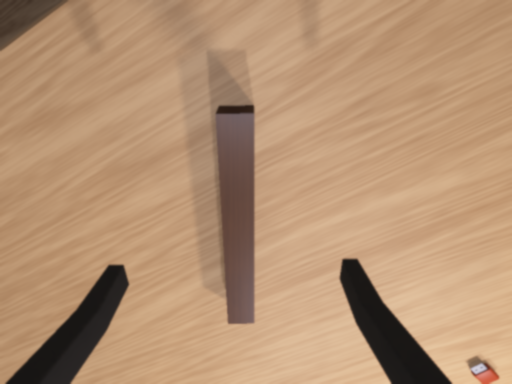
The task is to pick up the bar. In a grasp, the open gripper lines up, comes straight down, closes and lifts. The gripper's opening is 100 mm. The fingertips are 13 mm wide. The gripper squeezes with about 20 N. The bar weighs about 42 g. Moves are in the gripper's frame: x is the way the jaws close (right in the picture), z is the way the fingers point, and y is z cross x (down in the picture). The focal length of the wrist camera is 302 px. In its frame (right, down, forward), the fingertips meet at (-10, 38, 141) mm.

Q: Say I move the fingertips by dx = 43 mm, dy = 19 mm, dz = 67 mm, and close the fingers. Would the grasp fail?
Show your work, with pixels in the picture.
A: Open fingertips: (229, 226) and (372, 223)
Their height above the table: 5 mm
Way in: a finger hits the bar at (227, 248).
Answer: Yes.

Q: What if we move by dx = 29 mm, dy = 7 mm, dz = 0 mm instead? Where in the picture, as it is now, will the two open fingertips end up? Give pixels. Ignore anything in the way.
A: (191, 285) and (399, 279)
